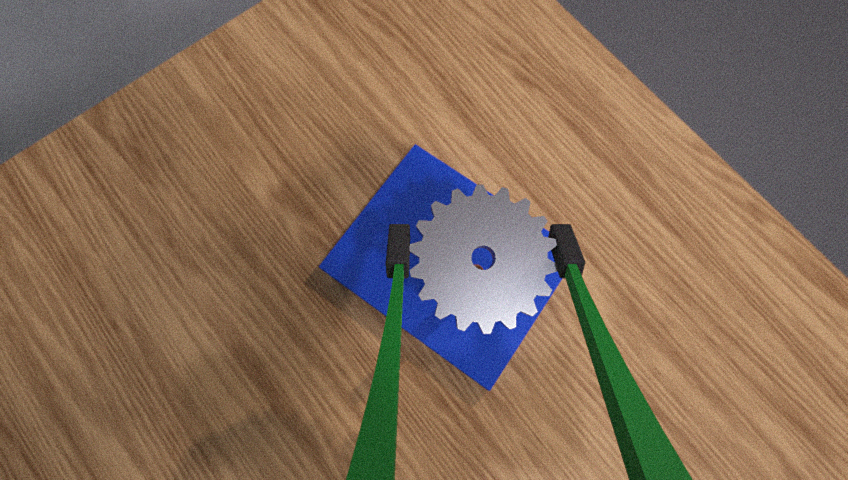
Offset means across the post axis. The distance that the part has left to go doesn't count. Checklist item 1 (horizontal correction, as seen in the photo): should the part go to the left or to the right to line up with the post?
Right
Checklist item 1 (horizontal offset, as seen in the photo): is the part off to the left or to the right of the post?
Left
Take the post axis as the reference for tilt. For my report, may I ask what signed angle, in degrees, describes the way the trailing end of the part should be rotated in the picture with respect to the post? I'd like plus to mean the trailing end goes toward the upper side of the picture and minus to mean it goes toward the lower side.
+9°
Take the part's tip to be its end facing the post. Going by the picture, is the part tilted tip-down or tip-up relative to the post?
tip-up
